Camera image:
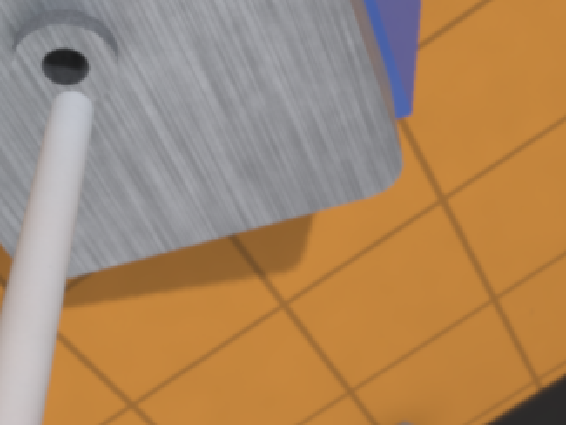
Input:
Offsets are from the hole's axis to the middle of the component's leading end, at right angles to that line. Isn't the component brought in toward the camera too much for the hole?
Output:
Yes
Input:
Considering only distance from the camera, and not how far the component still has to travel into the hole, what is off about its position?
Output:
It is too close to the camera
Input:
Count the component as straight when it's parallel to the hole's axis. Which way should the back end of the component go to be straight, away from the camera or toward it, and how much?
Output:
Away from the camera, 19.9 degrees.
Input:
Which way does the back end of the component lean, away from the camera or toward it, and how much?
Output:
Toward the camera, 19.9 degrees.
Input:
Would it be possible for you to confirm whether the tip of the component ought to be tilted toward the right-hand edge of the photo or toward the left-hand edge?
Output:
It ought to be tilted toward the left-hand edge.
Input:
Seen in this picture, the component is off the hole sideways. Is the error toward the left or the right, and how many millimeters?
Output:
Toward the right, 1.4 mm
